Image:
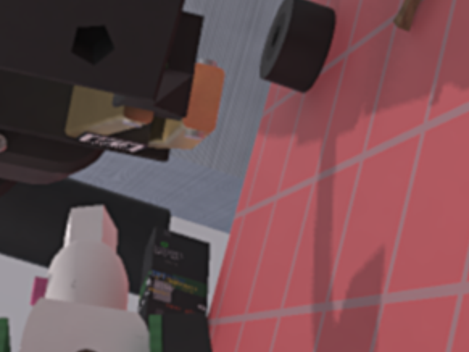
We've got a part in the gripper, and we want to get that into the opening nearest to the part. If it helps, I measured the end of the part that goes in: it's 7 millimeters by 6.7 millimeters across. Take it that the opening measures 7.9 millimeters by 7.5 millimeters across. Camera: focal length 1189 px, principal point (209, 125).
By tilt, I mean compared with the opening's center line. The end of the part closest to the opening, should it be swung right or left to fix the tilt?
It should be swung left.

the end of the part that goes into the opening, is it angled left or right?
right

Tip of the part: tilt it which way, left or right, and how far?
3° to the left

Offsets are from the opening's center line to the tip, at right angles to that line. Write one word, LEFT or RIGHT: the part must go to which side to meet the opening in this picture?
RIGHT

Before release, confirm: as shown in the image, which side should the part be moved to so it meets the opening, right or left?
Right

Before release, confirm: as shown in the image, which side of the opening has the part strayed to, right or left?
Left

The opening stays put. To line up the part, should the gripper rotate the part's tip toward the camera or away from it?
Rotate the tip 3° away from the camera.

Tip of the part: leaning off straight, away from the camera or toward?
Toward

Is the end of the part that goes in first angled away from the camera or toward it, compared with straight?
toward

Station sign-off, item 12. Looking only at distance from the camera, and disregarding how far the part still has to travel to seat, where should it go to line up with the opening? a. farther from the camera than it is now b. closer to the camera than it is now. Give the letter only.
b

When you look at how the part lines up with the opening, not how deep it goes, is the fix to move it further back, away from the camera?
No

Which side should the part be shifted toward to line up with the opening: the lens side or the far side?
the lens side
